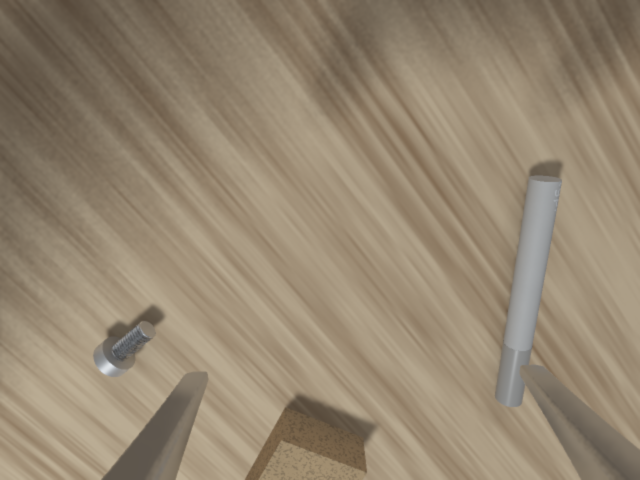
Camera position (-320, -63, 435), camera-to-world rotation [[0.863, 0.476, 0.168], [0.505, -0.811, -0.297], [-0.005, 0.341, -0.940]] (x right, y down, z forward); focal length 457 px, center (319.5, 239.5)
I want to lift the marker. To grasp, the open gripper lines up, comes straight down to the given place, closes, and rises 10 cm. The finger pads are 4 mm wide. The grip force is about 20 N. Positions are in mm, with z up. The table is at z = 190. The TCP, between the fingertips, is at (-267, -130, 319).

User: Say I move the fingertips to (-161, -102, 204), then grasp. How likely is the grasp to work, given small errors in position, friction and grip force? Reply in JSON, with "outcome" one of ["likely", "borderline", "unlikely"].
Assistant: {"outcome": "unlikely"}
